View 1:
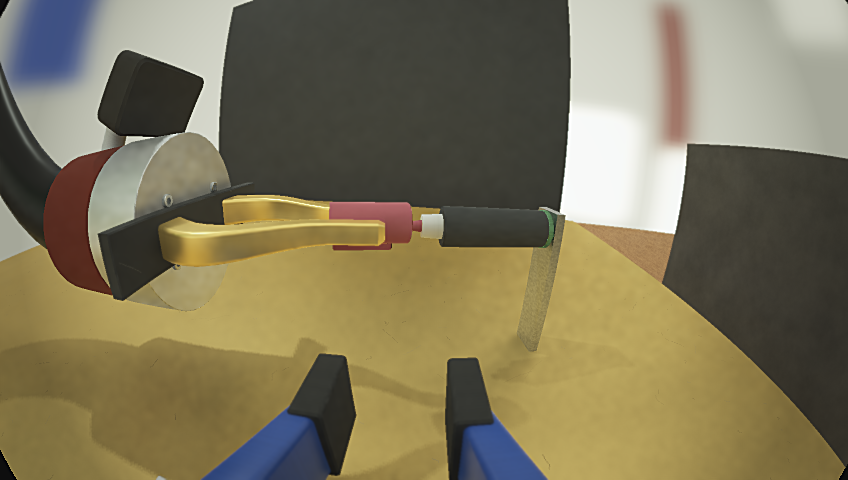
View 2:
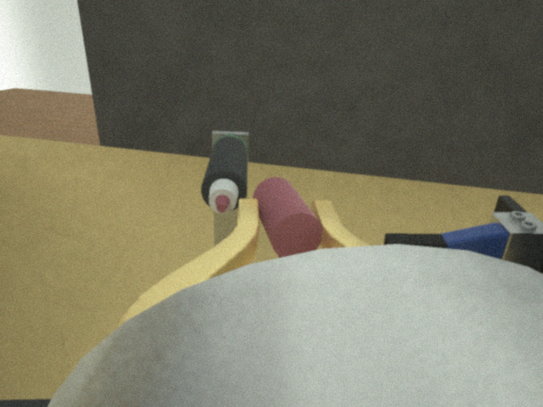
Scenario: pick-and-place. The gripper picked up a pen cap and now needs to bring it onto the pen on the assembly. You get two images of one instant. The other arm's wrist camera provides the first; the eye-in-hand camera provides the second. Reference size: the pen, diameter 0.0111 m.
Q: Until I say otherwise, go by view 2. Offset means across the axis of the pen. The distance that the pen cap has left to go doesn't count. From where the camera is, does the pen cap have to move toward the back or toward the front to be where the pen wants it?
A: back

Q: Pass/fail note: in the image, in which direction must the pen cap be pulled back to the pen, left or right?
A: Left

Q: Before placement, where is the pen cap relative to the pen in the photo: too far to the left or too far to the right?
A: It's too far to the right.

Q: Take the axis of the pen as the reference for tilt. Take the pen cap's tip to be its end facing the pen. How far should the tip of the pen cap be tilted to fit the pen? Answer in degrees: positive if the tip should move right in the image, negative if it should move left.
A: +10°

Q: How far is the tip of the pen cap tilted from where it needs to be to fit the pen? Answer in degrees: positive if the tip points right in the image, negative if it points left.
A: -10°
